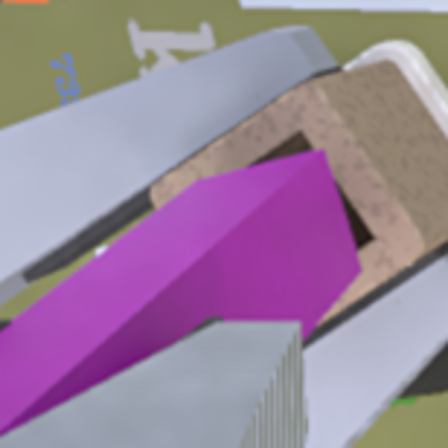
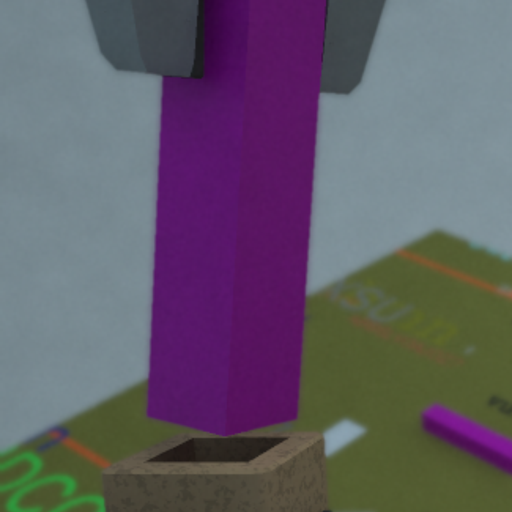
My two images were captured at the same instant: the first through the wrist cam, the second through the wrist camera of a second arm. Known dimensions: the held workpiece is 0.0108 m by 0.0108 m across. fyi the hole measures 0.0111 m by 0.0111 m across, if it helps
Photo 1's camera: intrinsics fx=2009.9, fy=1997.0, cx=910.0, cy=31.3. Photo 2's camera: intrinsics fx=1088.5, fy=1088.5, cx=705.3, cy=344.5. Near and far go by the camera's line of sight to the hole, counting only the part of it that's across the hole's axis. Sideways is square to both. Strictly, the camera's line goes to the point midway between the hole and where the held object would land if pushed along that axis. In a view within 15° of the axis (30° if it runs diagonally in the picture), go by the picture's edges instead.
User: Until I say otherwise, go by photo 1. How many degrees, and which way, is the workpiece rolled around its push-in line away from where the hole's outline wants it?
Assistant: 20.1° clockwise.

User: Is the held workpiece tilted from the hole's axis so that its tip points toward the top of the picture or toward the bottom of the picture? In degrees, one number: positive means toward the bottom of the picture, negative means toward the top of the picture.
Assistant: -7.4

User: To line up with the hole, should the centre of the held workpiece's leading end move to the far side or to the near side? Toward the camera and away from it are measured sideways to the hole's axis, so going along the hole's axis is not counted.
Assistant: Far side

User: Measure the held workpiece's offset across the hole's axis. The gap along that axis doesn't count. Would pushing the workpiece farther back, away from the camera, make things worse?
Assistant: No

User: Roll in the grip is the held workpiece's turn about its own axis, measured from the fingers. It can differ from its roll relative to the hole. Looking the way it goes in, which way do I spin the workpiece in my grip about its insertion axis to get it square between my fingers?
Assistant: Clockwise

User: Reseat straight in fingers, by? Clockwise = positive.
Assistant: +12.9°

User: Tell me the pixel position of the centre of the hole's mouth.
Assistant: (285, 220)

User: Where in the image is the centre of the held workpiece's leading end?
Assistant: (280, 225)

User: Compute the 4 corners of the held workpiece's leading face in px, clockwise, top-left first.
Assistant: (197, 179), (324, 148), (363, 271), (237, 301)

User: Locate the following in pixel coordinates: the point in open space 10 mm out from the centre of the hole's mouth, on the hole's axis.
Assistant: (239, 241)

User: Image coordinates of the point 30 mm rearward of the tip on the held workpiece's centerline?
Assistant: (147, 350)

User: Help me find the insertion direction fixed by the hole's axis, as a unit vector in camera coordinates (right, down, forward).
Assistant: [0.06, -0.08, 1.00]

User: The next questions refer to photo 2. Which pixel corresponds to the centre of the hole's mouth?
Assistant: (220, 449)

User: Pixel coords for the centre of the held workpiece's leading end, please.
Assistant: (224, 418)

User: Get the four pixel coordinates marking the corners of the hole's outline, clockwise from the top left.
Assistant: (143, 462), (193, 437), (290, 437), (248, 462)

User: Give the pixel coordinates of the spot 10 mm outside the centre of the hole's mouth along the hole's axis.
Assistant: (213, 359)

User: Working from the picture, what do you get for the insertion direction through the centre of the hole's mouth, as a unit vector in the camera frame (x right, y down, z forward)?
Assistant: [0.00, 0.99, 0.15]

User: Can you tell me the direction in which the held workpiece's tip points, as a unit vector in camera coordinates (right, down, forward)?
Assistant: [-0.12, 0.98, 0.16]

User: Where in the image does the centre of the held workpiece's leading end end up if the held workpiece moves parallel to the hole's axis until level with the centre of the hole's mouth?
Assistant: (226, 447)

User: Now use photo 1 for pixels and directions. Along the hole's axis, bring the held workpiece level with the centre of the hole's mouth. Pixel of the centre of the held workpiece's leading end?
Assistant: (295, 218)

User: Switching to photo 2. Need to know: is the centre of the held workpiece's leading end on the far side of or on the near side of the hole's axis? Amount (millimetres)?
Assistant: Far side, 0.5 mm
